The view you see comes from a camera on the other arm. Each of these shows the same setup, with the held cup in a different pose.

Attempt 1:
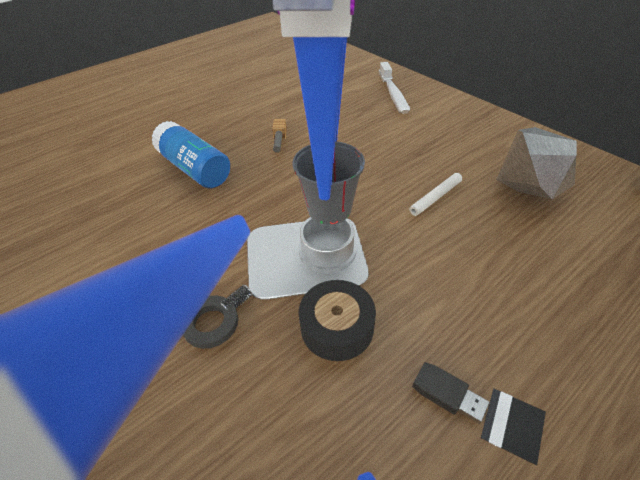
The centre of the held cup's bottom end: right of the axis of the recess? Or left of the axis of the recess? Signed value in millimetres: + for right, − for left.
2.2
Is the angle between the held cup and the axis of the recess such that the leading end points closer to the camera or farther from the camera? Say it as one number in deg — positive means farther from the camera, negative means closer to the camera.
0
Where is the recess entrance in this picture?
[326, 231]

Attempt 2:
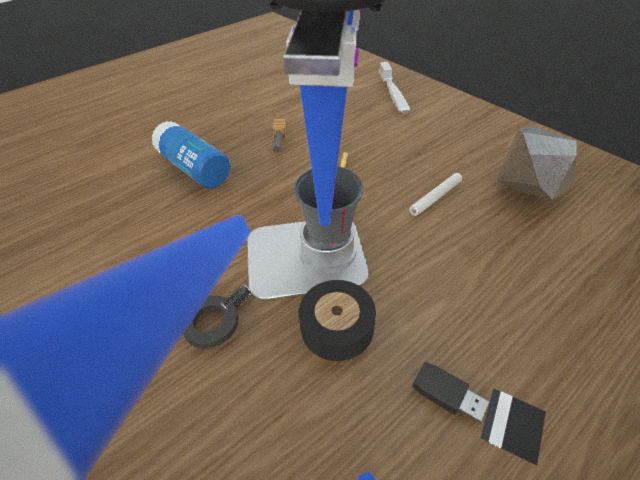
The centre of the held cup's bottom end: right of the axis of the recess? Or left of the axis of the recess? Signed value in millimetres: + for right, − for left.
1.6
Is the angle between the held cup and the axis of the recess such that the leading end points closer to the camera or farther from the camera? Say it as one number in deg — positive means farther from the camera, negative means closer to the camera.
1
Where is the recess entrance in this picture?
[326, 231]
